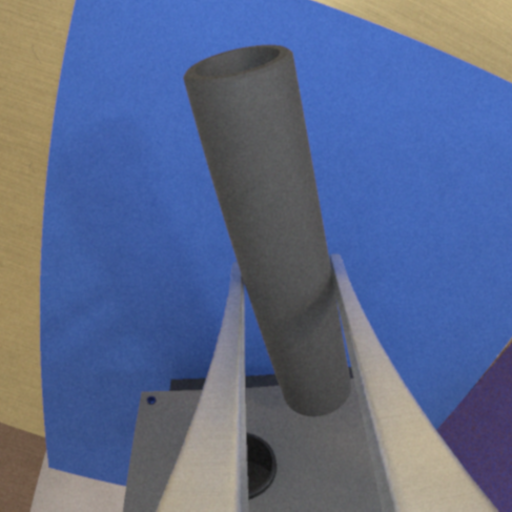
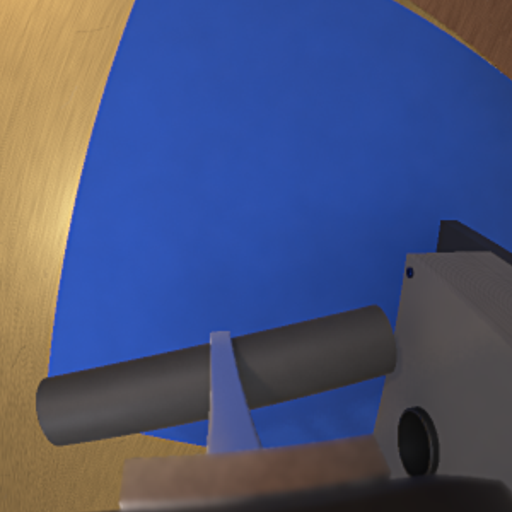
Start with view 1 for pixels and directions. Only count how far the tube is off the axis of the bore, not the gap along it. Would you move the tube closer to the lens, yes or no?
Yes
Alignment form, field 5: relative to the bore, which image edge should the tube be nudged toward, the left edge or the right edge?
Left edge
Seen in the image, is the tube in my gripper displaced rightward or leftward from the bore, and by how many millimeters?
Rightward, 34.9 mm
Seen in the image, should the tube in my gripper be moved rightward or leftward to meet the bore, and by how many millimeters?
Leftward, 34.9 mm
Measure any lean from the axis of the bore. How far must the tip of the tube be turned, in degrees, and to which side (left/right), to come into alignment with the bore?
8 degrees, left
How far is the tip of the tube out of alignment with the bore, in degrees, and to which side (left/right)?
8 degrees, right
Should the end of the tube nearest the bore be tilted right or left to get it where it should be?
left
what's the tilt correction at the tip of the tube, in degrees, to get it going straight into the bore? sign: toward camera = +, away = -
+2°
